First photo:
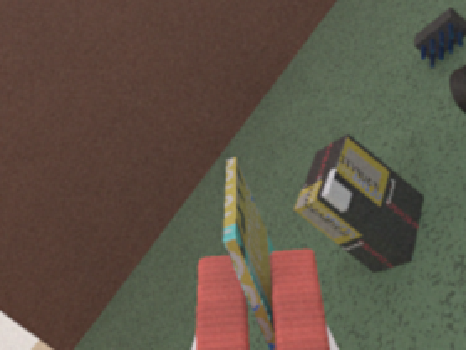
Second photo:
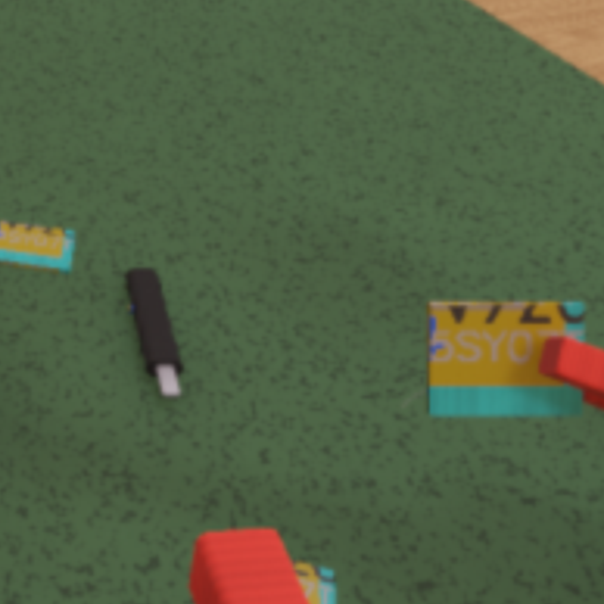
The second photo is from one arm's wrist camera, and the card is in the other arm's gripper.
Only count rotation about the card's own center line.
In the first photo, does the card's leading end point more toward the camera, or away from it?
away
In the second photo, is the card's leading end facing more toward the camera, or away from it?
toward
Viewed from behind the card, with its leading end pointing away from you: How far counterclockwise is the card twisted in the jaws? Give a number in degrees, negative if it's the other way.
17.9
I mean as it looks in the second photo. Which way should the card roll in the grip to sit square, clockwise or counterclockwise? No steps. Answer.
counterclockwise
